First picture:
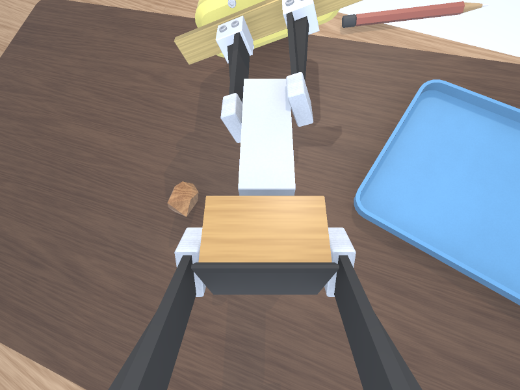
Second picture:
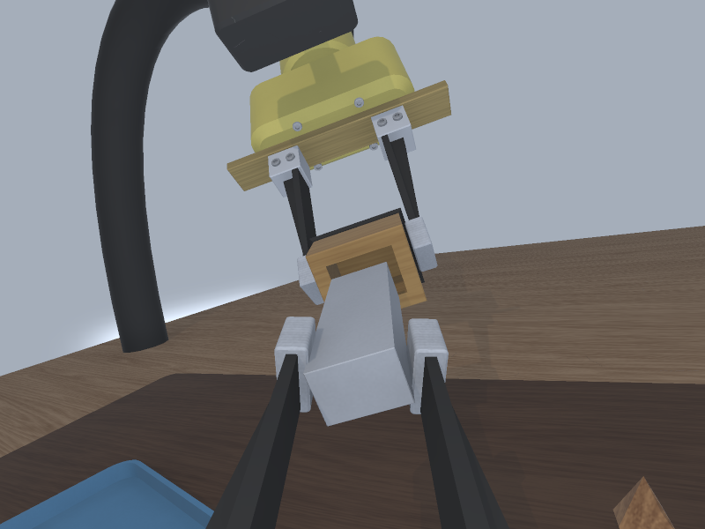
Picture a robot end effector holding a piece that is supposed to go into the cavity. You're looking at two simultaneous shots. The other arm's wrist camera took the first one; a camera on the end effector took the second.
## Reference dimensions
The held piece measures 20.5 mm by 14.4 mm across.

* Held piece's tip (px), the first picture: [266, 198]
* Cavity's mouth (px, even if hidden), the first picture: [265, 215]
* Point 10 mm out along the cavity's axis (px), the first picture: [265, 192]
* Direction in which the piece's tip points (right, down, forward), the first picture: [0.00, 0.87, -0.49]
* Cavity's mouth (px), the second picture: [366, 279]
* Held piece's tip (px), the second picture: [365, 288]
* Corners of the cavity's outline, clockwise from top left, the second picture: [325, 266], [391, 244], [407, 292], [343, 311]
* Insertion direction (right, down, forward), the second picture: [0.04, -0.31, 0.95]
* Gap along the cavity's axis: 7.5 mm
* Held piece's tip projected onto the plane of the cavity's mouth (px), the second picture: [365, 281]
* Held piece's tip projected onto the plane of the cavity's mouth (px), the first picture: [266, 216]
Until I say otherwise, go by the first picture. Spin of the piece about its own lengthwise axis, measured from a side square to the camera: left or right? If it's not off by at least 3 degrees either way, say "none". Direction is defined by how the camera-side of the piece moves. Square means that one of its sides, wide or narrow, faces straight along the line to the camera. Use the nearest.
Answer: none
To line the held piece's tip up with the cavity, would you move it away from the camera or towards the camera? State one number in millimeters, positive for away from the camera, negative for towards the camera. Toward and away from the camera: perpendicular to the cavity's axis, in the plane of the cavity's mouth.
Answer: -0.5
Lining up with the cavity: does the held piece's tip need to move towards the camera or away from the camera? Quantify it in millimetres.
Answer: Towards, 0.5 mm
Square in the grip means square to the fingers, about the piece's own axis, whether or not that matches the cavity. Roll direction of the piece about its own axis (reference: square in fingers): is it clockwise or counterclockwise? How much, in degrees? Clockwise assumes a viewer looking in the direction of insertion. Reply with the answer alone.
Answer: Counterclockwise, 20 degrees
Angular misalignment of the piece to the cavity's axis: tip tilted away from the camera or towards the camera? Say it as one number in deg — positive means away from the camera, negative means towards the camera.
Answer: 0
